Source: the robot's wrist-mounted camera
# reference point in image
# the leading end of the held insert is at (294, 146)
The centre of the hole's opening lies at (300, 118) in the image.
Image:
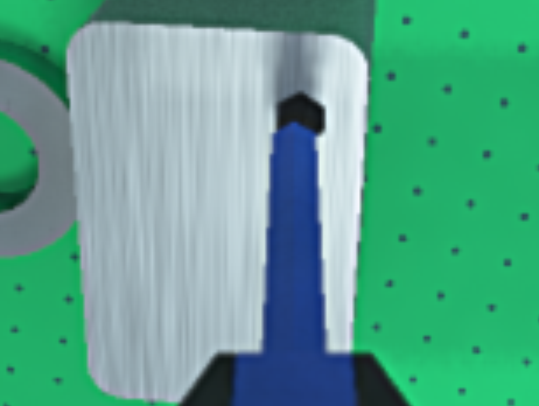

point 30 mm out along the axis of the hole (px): (278, 208)
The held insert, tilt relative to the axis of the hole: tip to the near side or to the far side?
far side
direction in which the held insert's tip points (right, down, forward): [0.00, -0.47, 0.88]
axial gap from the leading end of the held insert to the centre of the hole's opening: 9.1 mm
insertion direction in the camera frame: [0.09, -0.48, 0.87]
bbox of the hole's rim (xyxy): [275, 92, 325, 143]
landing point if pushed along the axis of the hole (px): (299, 121)
